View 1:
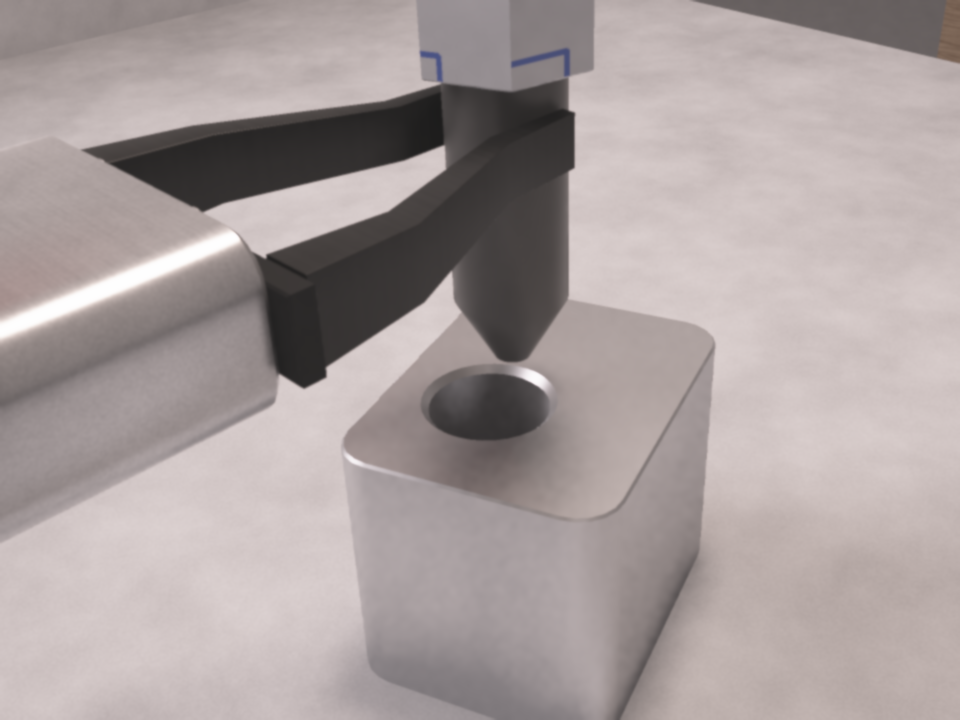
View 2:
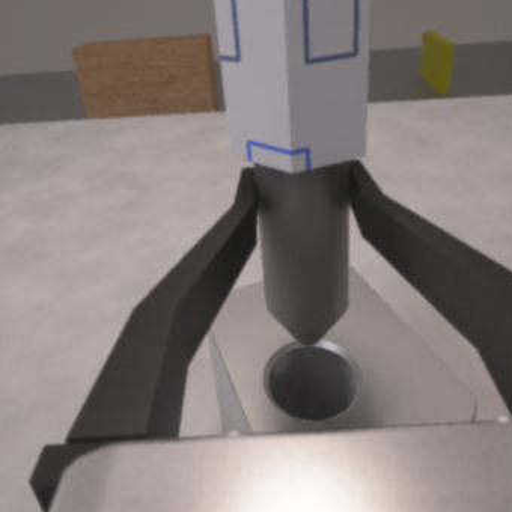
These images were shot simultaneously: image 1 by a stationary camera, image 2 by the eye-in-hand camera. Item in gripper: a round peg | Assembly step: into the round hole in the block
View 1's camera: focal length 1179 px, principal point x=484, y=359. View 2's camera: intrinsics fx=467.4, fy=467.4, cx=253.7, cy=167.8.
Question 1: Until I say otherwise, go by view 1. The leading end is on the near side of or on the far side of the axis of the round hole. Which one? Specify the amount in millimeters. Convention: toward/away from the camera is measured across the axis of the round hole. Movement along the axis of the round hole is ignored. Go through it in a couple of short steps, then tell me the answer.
View 1: leading end at x=512, y=352, round hole at x=489, y=400
View 2: leading end at x=308, y=335, round hole at x=312, y=376
Let g be the gap along the axis, d the offset away from view 1's camera, and s the offset to the right in view 1
s ≈ 6.9 mm
In view 1 it looks 12.4 mm out along the axis: 0.83 g + 0.56 d - 0.01 s = 12.4
In view 2 it looks -0.9 mm across the axis (right is positive): -0.78 d + 0.63 s = -0.9
Solving: g = 10.5 mm, d = 6.7 mm
Answer: 6.7 mm to the far side
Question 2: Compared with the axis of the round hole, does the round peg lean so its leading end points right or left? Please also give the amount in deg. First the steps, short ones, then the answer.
Leading end at x=512, y=352
50 mm back along its center line: x=507, y=180
If it were straight, that would be at x=507, y=180
The difference has a component of 0.0 px right
At about 4.06 px/mm, that's 0.0 / 4.06 = 0.0 mm
Its upper end leans asin(0.0 / 50) = 0° that way
Answer: 0°
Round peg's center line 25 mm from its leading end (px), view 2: x=306, y=283
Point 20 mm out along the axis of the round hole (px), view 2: x=310, y=336
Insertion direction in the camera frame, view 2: [0.08, 0.90, 0.43]
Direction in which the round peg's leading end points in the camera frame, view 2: [0.08, 0.90, 0.43]
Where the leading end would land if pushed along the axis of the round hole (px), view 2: x=308, y=356
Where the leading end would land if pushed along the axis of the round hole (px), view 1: x=513, y=385
